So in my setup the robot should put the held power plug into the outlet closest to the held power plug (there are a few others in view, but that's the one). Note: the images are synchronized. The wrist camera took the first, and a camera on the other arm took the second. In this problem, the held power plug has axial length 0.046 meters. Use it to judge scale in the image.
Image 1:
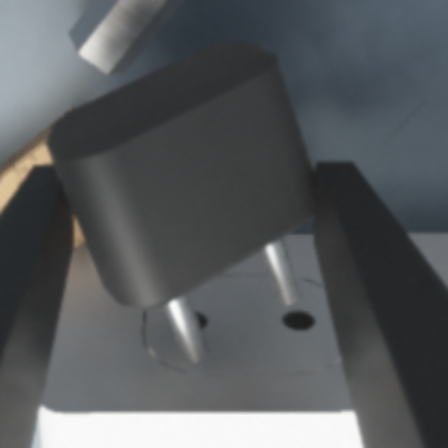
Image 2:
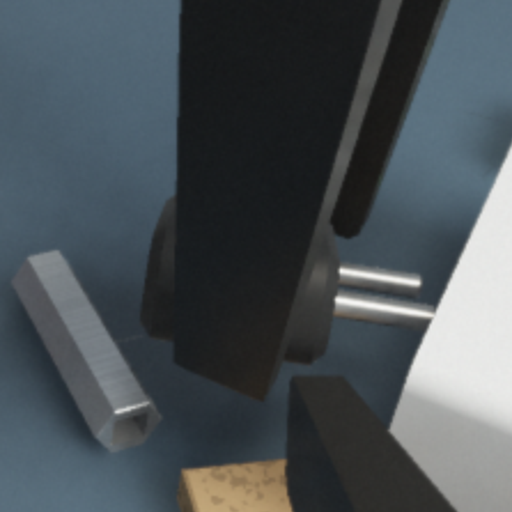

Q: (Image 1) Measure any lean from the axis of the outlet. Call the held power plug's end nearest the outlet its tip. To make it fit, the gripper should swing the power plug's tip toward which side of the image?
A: Left
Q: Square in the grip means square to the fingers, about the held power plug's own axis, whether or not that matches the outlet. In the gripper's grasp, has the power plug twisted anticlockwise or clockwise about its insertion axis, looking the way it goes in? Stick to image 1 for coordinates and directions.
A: Anticlockwise
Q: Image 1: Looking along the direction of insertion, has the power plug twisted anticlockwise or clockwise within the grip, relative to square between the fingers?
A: anticlockwise
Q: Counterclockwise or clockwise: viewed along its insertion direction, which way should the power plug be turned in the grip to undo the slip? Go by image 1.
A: It should be turned clockwise in the grip.
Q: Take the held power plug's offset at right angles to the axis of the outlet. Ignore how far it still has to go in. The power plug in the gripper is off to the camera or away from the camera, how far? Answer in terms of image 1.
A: To the camera, 6 mm.
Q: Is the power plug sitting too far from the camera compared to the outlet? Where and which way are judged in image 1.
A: No
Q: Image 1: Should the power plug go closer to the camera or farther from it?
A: Farther
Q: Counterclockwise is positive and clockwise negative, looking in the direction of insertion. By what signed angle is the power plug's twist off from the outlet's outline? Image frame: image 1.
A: +26.8°
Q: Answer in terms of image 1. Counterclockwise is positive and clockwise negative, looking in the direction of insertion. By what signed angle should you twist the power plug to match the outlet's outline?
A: -26.8°
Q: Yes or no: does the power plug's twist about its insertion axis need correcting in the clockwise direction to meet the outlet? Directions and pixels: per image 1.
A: Yes
